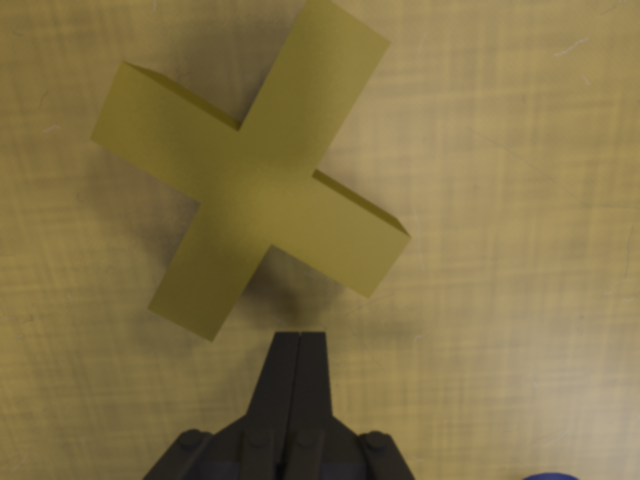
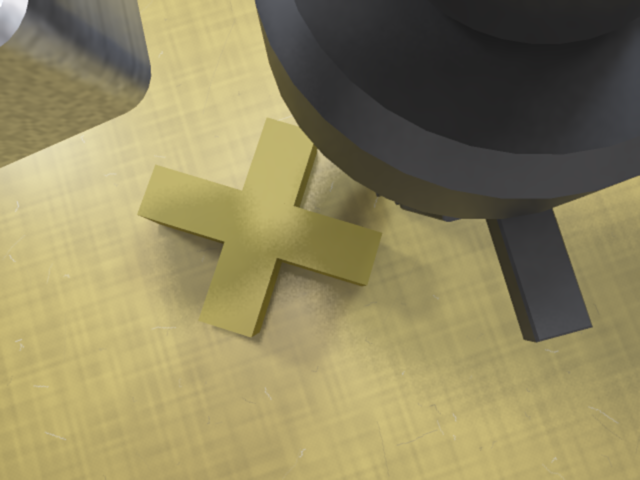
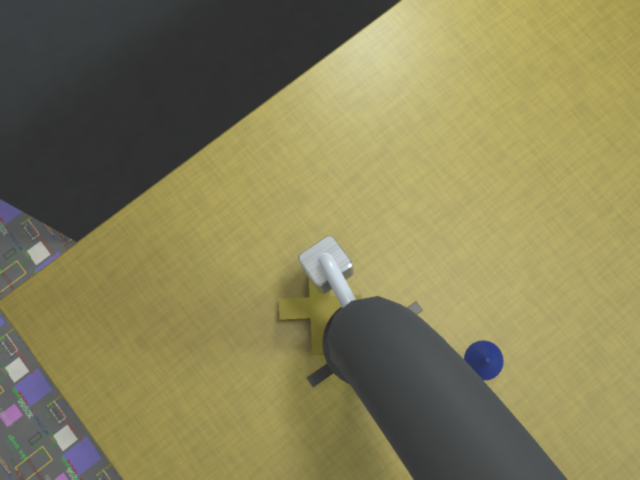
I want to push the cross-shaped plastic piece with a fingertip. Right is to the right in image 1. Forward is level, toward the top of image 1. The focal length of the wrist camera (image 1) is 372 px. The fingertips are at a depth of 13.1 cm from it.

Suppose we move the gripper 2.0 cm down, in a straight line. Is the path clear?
No.
